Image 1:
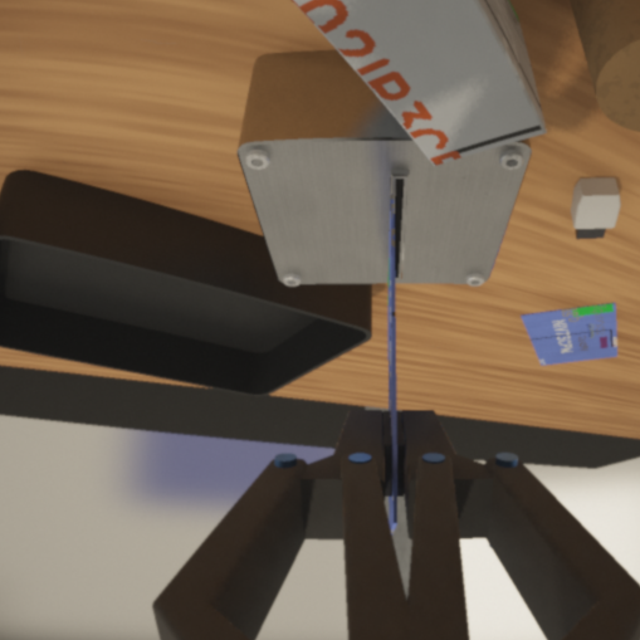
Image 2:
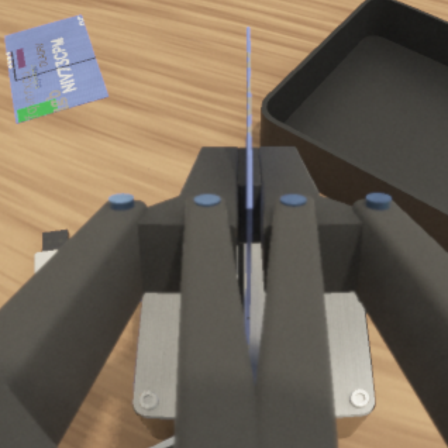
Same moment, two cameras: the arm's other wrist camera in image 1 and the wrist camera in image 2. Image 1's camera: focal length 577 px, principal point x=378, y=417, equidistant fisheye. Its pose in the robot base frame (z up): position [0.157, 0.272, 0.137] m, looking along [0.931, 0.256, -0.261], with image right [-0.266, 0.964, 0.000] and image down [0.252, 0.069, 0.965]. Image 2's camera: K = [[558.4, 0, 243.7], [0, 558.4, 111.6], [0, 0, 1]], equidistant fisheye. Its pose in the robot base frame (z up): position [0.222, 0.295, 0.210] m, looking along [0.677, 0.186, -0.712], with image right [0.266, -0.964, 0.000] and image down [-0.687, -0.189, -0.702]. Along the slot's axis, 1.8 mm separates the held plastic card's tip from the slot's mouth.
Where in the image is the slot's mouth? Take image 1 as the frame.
x=397, y=234
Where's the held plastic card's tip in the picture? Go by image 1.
x=390, y=246
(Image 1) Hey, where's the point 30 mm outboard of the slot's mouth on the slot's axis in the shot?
x=398, y=323
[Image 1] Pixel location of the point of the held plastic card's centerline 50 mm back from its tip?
x=391, y=401
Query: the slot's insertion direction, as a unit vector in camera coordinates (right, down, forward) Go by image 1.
[0.00, -0.97, 0.26]
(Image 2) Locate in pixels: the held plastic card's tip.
x=247, y=287
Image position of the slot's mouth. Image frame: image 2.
x=241, y=300
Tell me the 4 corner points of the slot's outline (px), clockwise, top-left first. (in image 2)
x=237, y=231, x=244, y=231, x=244, y=378, x=237, y=378
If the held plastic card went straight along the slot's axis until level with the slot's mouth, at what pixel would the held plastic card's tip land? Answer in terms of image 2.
x=247, y=289
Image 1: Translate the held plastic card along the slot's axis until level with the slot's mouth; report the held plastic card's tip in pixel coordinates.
x=390, y=241
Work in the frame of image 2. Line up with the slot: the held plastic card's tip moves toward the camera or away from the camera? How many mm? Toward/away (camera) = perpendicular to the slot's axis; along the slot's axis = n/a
toward, 4 mm
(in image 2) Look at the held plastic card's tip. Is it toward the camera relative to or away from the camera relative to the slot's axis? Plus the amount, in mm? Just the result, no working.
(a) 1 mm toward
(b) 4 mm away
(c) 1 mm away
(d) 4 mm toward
b
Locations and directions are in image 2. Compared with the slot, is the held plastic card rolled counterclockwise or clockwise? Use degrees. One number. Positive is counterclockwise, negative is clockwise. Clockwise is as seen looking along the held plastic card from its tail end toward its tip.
0
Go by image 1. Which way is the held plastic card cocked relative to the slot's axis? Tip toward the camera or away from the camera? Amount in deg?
0°
